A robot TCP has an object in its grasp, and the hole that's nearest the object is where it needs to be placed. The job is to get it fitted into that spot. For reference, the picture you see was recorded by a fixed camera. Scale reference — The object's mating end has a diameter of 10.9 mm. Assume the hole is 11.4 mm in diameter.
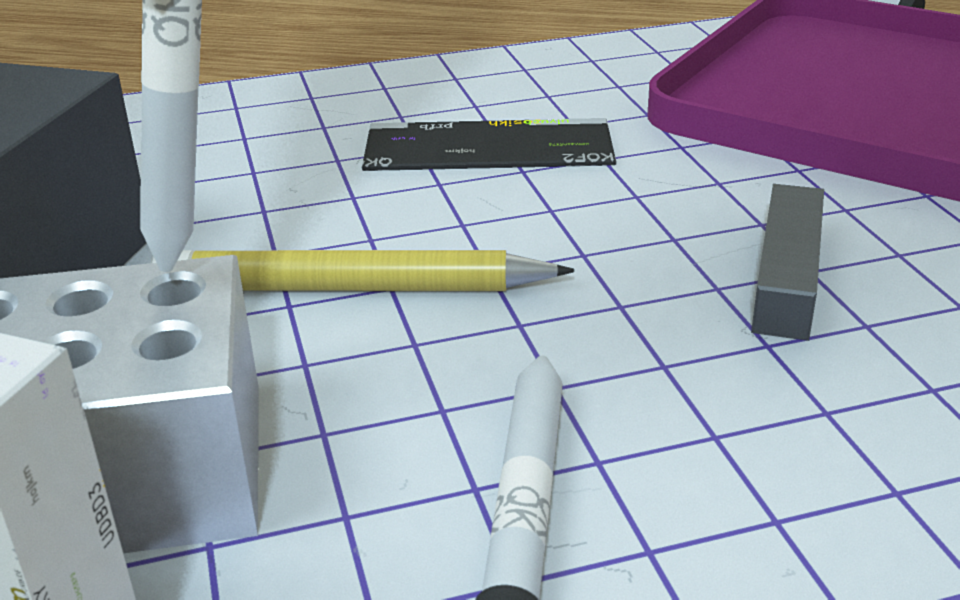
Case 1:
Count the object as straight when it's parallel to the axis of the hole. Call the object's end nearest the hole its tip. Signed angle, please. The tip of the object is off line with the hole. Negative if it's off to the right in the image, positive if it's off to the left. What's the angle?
11°
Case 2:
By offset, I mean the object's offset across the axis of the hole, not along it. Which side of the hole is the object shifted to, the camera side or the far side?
The far side, 0.7 mm.
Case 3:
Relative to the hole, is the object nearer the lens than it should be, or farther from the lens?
Farther
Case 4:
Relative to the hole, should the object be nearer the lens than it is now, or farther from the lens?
Nearer
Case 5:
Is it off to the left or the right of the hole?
left
